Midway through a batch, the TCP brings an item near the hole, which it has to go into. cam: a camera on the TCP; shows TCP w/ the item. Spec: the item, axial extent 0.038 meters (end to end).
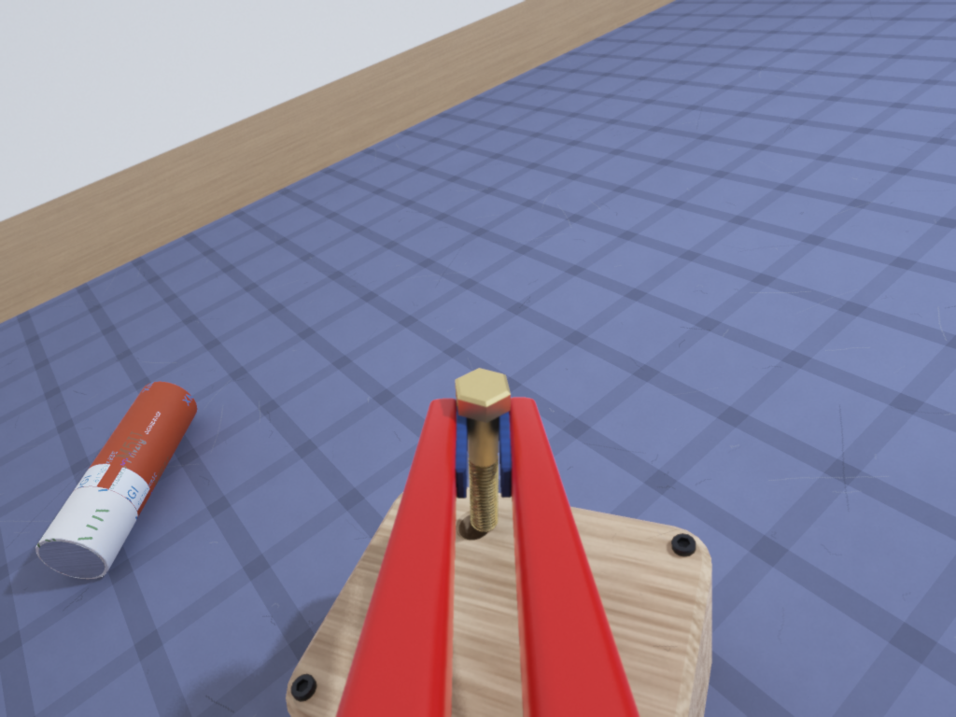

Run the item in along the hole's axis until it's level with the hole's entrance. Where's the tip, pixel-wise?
(484, 523)

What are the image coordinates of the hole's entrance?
(473, 524)

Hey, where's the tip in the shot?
(484, 521)

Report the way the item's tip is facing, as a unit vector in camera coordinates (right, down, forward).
[0.01, 0.79, 0.61]

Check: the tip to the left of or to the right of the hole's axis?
Right

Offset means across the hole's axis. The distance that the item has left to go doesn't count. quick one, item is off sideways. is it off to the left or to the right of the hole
to the right

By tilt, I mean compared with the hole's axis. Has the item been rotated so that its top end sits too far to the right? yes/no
yes

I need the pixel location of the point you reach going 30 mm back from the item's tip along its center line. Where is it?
(482, 417)

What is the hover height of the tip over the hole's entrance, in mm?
0.7 mm
